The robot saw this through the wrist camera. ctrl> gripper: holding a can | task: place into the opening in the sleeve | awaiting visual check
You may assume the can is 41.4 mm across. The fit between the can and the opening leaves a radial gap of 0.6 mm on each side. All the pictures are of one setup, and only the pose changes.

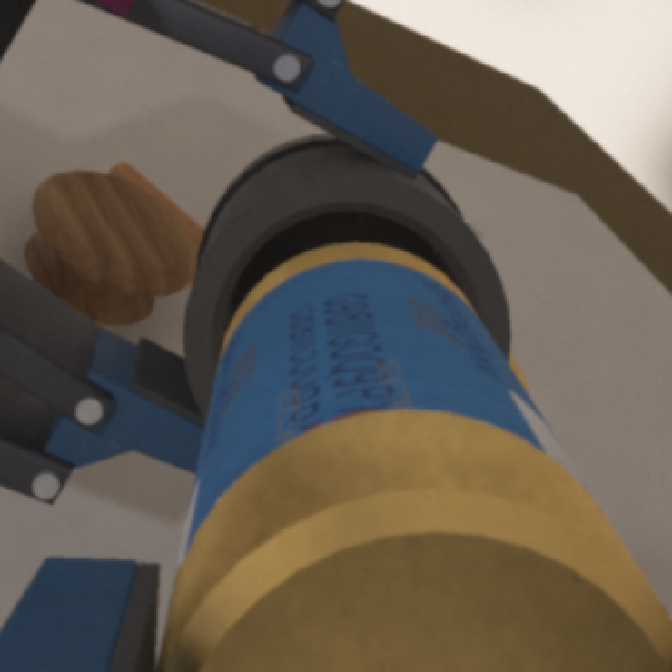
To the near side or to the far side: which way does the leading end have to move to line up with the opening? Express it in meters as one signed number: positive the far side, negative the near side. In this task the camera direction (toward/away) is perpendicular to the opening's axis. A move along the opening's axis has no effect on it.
0.000
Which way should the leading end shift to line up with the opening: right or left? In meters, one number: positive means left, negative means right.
0.000
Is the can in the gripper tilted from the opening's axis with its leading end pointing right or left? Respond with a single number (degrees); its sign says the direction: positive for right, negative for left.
0

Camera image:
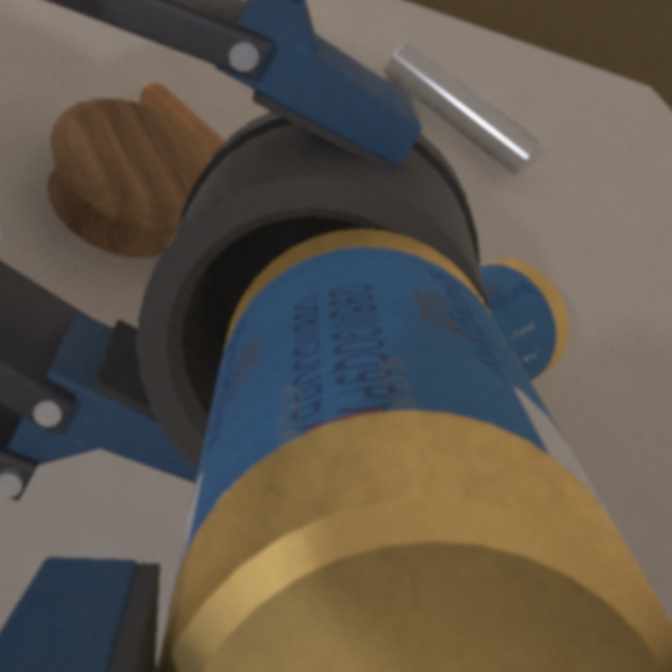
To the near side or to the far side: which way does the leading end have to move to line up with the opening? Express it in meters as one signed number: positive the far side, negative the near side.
0.001
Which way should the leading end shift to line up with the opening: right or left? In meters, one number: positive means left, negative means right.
0.007
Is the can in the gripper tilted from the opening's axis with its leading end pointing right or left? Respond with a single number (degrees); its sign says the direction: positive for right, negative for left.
-4

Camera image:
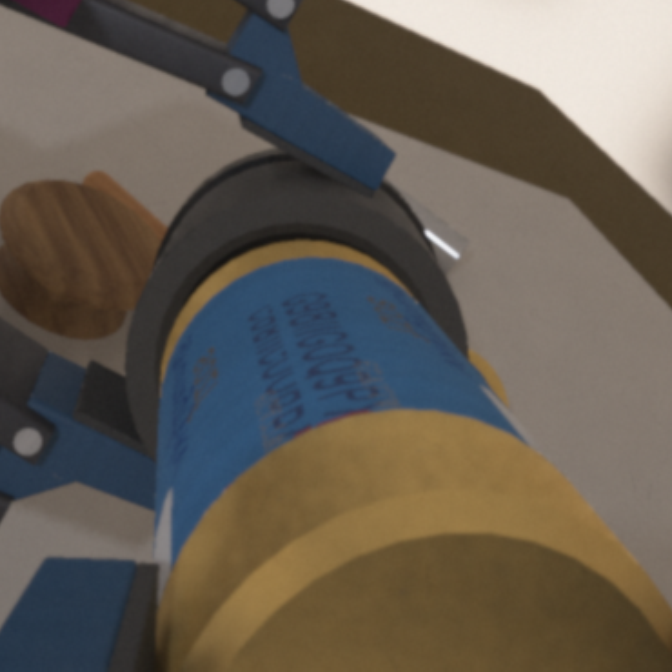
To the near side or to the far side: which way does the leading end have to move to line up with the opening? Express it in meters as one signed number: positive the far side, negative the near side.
0.002
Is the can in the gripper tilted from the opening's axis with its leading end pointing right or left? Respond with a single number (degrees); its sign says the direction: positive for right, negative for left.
-7

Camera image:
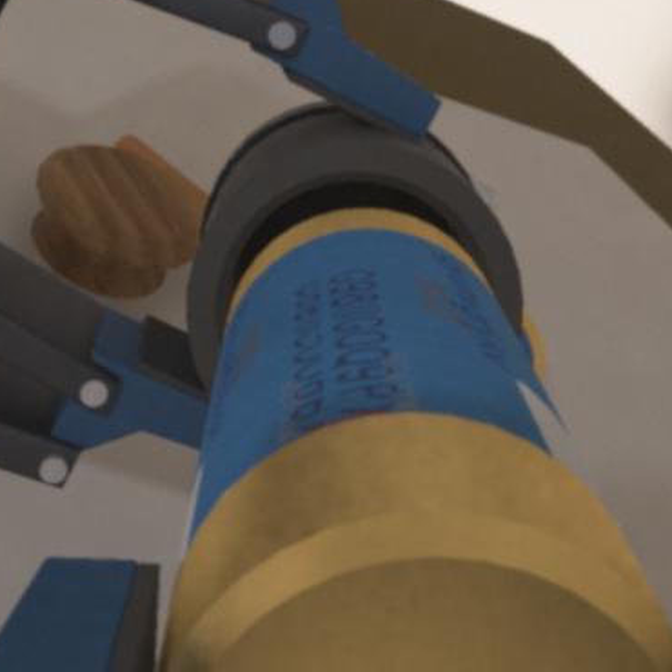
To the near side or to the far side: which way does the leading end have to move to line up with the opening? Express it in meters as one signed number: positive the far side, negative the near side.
0.000
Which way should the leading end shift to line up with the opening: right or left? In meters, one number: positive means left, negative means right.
0.000
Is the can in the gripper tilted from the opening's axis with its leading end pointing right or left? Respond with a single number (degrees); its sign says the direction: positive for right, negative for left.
1
